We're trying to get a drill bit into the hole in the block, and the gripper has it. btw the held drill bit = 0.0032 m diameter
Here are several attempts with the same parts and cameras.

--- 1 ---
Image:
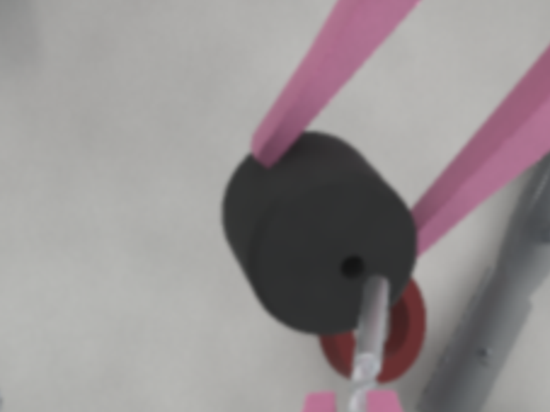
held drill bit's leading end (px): (376, 285)
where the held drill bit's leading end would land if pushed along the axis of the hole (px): (371, 278)

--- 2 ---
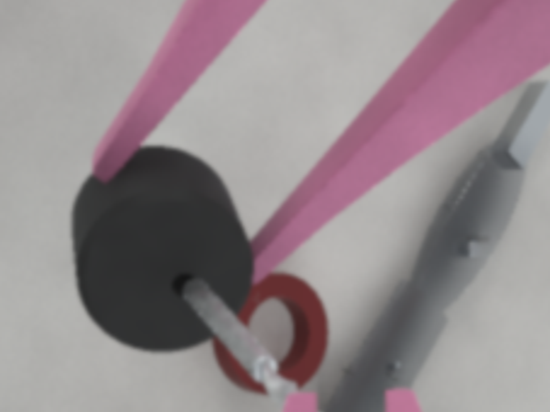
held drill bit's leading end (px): (193, 289)
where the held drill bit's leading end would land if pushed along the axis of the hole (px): (190, 278)

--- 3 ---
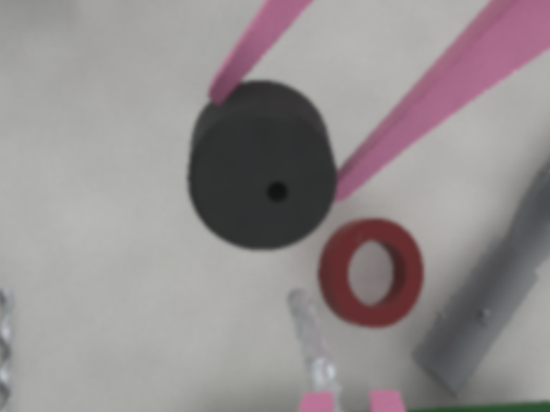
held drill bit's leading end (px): (298, 298)
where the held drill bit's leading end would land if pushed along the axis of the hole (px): (287, 211)

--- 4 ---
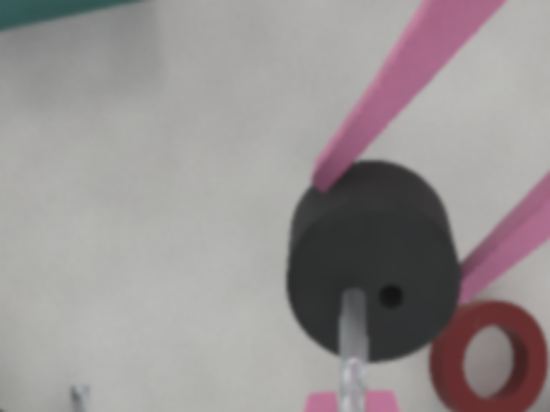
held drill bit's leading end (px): (353, 298)
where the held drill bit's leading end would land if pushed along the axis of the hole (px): (353, 297)

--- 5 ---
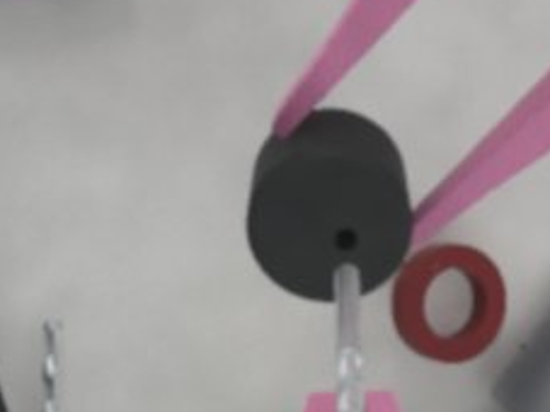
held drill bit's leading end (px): (346, 274)
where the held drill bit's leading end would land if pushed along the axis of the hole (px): (345, 239)

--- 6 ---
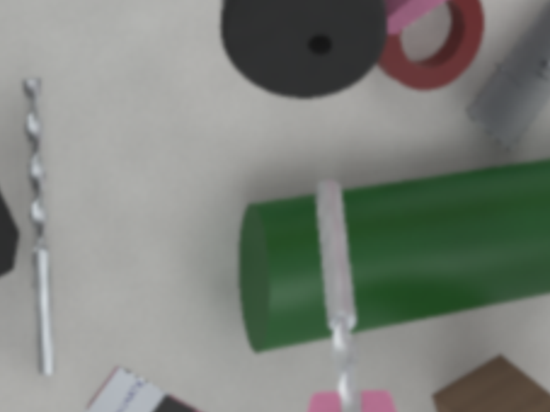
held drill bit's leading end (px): (327, 188)
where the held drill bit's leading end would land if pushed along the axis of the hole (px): (325, 59)

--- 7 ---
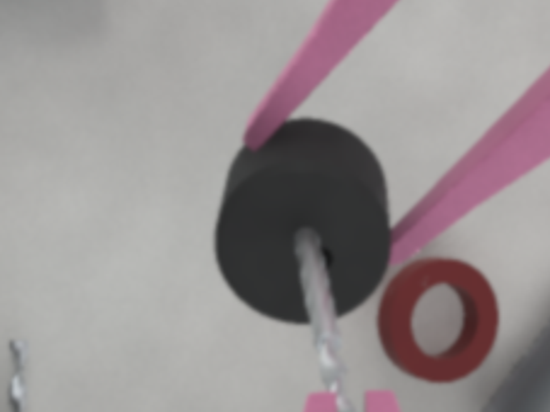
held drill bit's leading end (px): (305, 237)
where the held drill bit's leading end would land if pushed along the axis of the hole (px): (305, 233)
